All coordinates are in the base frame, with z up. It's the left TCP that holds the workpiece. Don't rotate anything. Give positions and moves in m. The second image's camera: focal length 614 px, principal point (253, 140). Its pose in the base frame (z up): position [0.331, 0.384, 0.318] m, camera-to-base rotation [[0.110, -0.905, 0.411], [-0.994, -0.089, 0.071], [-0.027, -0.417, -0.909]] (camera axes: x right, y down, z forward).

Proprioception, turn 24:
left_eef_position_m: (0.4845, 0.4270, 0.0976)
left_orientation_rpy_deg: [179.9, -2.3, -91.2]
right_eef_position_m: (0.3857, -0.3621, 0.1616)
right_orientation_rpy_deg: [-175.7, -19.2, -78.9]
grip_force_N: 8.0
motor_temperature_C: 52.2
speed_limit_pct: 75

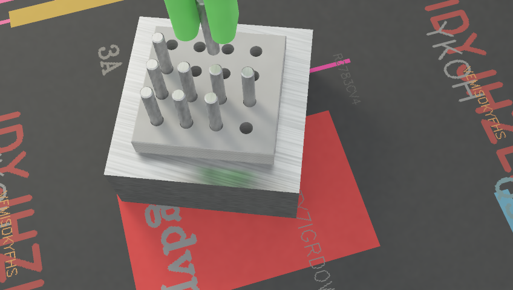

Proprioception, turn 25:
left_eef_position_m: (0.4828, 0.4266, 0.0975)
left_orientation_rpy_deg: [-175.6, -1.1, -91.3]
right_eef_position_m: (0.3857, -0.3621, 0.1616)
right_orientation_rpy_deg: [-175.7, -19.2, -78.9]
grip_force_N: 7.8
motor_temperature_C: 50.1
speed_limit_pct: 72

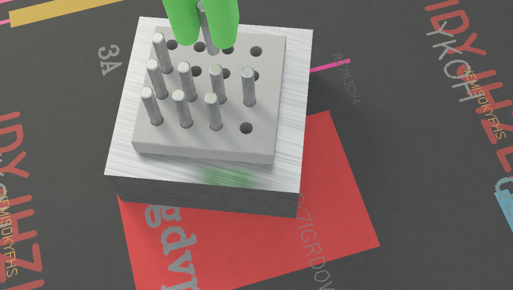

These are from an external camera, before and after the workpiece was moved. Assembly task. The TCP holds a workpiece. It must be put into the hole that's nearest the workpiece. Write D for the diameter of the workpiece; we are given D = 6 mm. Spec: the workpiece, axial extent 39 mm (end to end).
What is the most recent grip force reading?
7.8 N
